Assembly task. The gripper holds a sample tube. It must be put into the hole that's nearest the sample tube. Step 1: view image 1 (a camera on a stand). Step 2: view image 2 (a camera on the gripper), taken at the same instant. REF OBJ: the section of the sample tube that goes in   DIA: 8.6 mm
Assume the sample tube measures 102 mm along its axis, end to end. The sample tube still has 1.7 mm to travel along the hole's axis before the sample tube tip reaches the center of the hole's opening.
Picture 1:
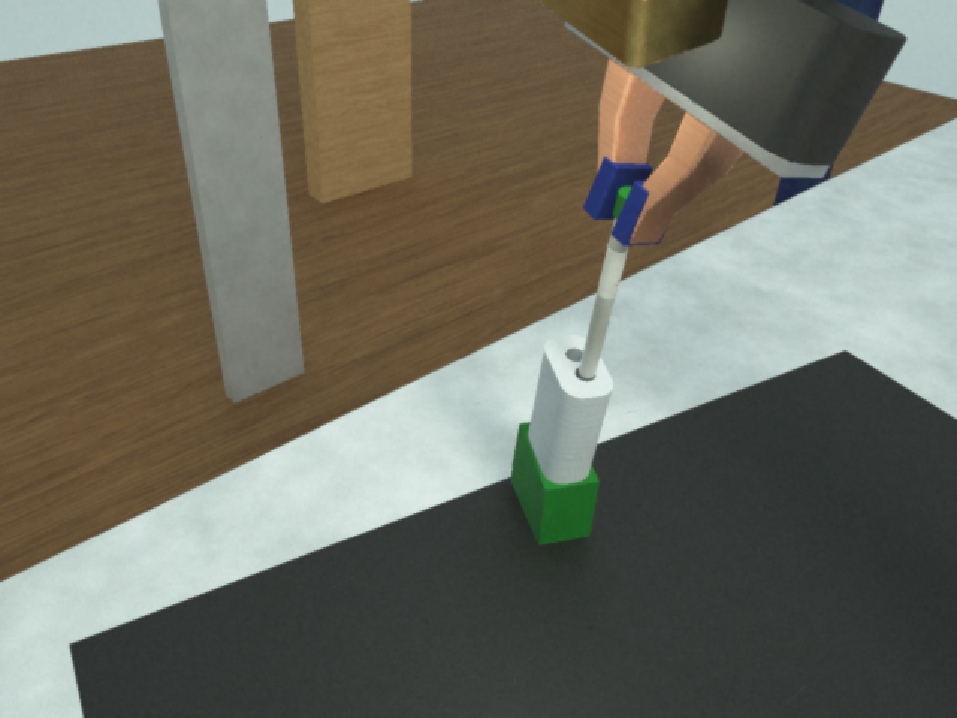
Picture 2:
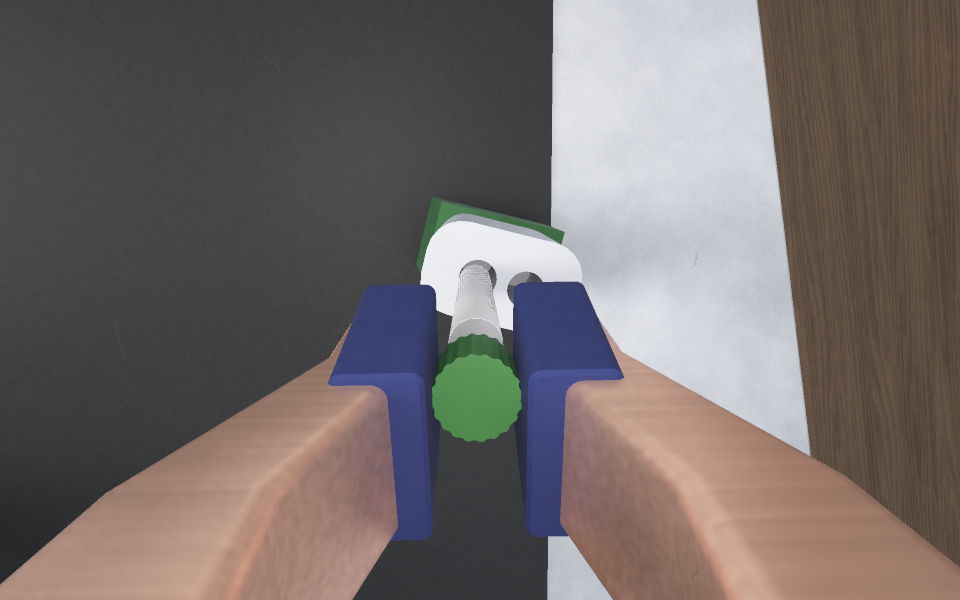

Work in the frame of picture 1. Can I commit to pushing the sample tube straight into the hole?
Yes. It's lined up and straight, so slide it straight in.
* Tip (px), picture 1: (586, 372)
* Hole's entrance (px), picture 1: (585, 374)
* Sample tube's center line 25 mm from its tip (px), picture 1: (596, 335)
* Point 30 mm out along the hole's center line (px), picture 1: (596, 328)
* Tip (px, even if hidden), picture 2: (474, 279)
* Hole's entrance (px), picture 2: (477, 278)
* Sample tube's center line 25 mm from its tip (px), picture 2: (475, 293)
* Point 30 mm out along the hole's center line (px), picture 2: (478, 295)
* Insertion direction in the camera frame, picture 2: [-0.02, -0.16, 0.99]
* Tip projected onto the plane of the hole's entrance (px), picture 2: (474, 278)
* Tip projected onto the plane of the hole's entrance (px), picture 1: (586, 375)

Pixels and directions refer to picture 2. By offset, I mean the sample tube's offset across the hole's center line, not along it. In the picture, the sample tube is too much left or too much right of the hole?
Too much left

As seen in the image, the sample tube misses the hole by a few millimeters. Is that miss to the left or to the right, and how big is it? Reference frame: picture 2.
To the left, 0.9 mm

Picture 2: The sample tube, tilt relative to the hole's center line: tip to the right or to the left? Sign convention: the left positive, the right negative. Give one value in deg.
0

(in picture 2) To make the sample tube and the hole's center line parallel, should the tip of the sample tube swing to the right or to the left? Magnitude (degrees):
0°
